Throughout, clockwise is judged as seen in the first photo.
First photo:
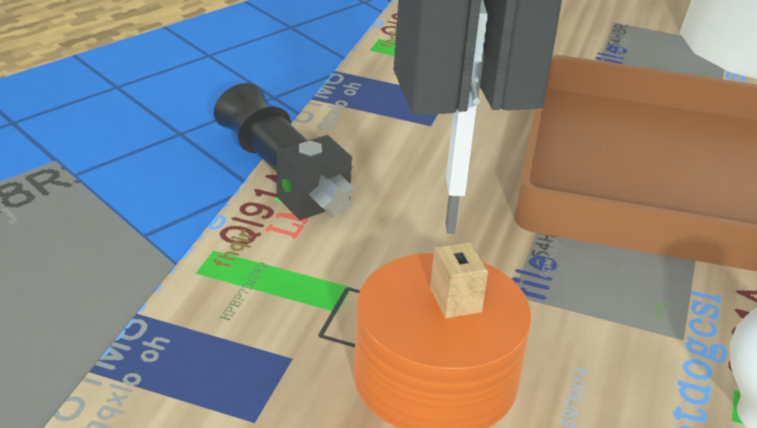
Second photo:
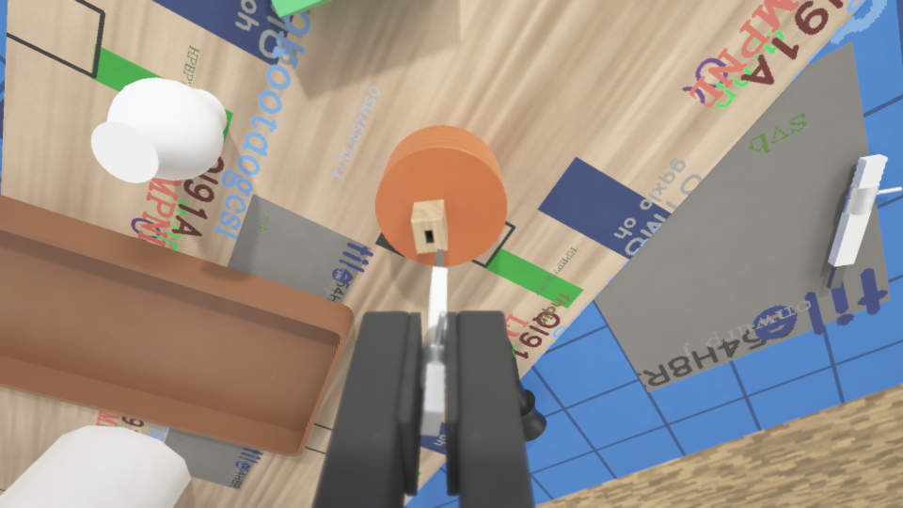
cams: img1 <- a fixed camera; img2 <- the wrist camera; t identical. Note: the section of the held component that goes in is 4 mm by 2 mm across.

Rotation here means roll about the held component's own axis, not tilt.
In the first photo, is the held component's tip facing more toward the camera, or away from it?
Away
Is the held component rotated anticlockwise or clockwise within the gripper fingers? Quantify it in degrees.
Clockwise, 8.7°
